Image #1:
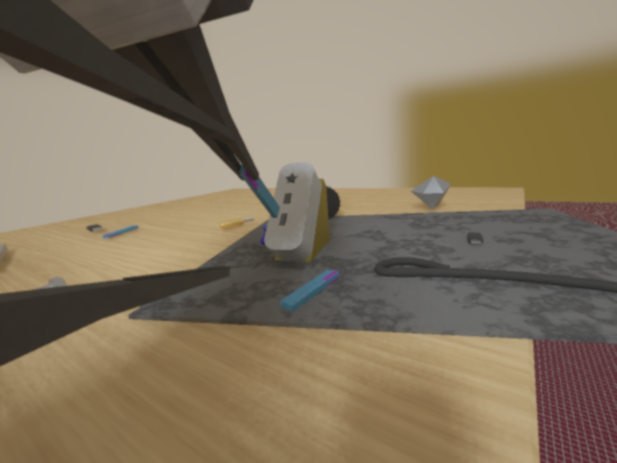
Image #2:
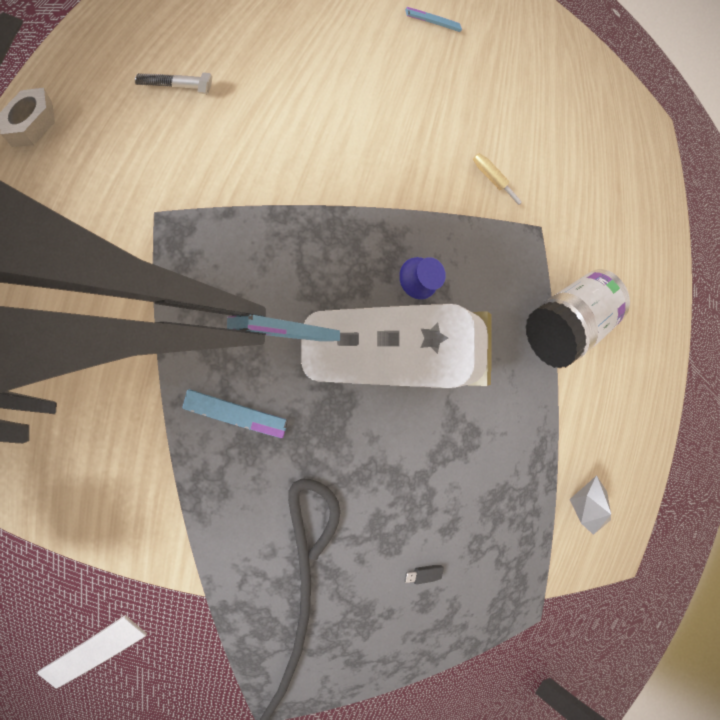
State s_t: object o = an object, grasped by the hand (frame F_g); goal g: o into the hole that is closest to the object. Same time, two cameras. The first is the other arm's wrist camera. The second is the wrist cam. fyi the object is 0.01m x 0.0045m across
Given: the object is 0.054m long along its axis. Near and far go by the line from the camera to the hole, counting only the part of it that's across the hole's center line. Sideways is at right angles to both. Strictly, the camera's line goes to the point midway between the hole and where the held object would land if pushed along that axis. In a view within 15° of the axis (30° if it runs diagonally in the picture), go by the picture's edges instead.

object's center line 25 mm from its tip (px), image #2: (294, 330)
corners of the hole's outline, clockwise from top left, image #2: (337, 332), (359, 332), (358, 345), (336, 345)

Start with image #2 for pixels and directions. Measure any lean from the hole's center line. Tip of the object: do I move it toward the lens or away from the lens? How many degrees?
Toward the lens, 4°

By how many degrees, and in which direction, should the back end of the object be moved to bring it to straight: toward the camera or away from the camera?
4°, away from the camera
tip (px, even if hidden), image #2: (330, 335)

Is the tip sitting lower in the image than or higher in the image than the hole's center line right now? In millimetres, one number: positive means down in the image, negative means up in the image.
-0.5
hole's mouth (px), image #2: (347, 339)
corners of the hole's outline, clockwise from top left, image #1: (281, 213), (287, 213), (285, 225), (278, 225)
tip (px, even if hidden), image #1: (276, 212)
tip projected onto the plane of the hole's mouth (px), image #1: (282, 220)
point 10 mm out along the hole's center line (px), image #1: (278, 213)
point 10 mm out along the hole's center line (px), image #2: (335, 337)
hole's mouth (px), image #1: (283, 219)
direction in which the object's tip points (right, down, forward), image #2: [0.44, 0.02, 0.90]
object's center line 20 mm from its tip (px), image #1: (265, 197)
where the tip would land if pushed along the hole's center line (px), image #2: (346, 337)

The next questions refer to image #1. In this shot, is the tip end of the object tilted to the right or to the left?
It's tilted to the left.

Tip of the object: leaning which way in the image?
Left

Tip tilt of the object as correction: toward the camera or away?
As correction, the tip should be tilted 3° away from the camera.
